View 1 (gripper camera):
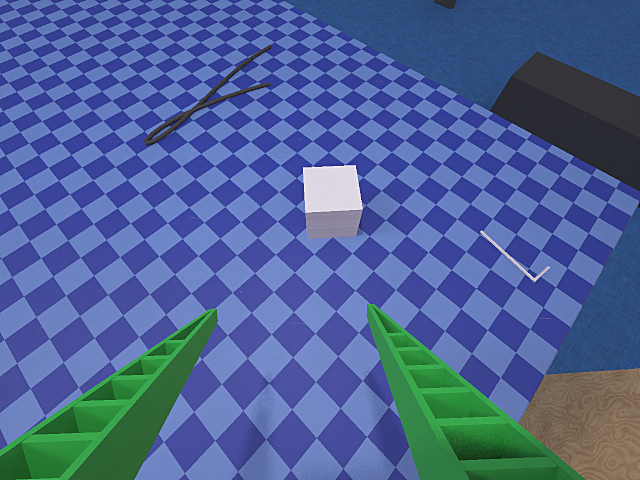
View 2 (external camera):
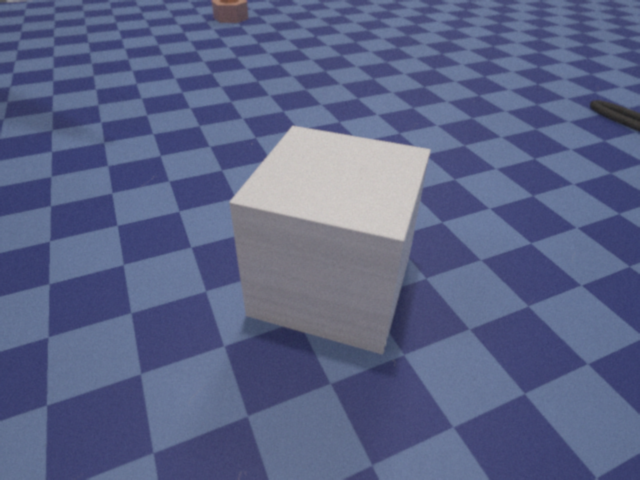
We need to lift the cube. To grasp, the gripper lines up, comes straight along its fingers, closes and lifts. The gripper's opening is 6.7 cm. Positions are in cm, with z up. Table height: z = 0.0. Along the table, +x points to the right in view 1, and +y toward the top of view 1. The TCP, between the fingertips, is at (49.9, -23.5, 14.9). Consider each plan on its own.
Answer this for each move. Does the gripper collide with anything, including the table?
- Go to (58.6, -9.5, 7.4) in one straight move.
No.
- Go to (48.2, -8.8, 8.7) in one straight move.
No.
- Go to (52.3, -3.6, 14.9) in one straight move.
No.
